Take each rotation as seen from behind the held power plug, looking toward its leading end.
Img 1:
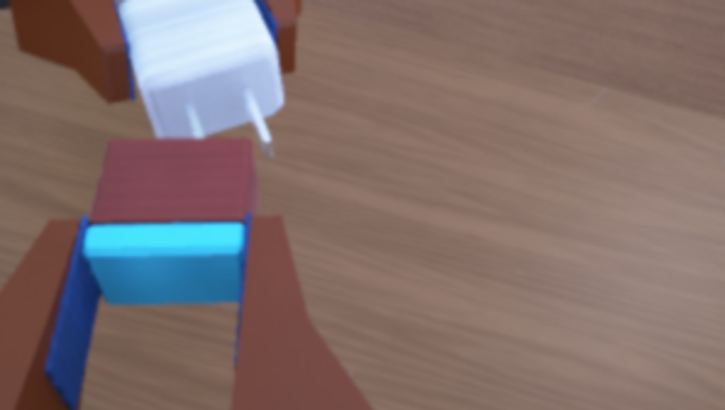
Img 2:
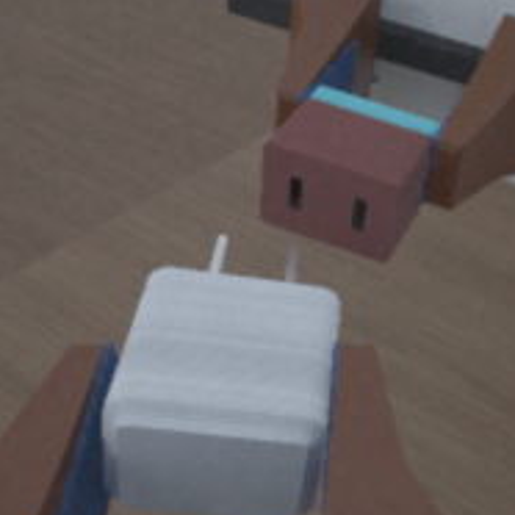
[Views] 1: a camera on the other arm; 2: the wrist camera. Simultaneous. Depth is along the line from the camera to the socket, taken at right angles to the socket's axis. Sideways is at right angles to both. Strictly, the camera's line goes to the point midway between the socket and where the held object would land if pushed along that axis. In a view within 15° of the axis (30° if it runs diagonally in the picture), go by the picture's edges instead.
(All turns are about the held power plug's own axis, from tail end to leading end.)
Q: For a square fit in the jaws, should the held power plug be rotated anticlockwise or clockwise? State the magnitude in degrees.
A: anticlockwise, 10 degrees
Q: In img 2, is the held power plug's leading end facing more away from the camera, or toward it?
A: away
